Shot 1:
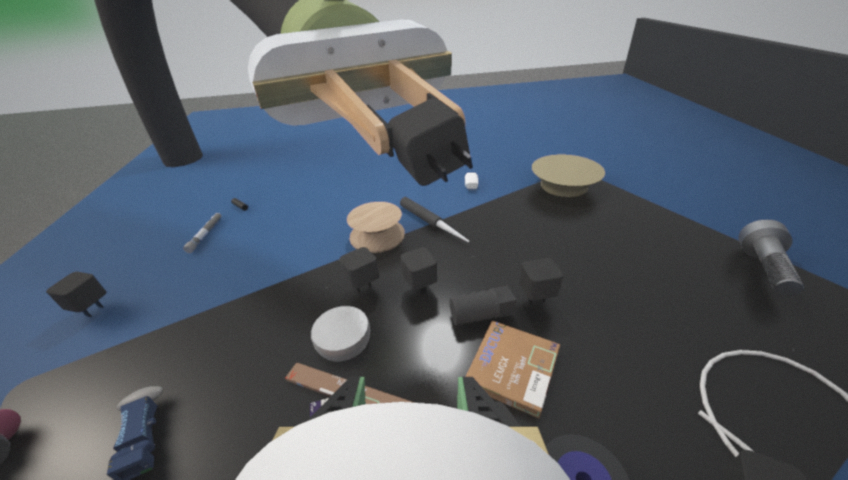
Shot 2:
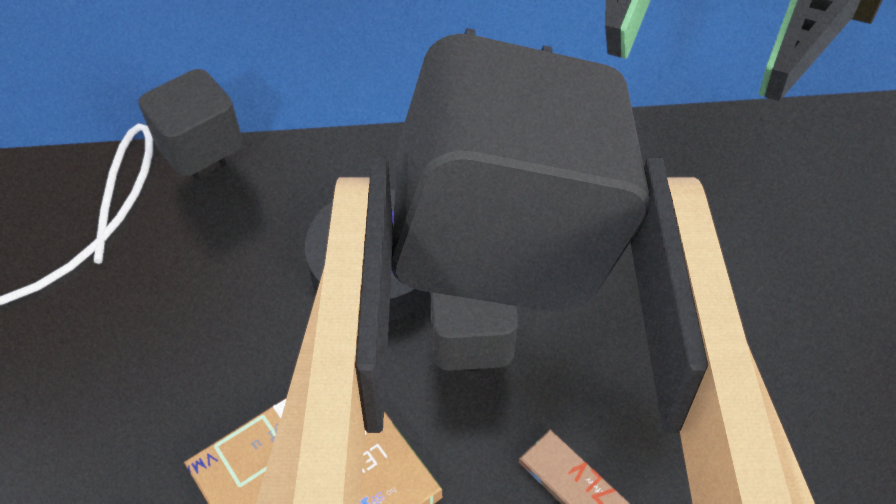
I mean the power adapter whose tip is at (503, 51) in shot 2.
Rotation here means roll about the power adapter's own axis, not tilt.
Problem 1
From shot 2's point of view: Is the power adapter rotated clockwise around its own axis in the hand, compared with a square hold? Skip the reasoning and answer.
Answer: Yes
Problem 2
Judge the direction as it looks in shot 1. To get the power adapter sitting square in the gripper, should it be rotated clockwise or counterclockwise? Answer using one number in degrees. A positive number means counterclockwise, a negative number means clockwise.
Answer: -15
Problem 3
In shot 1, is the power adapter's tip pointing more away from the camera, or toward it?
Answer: Toward
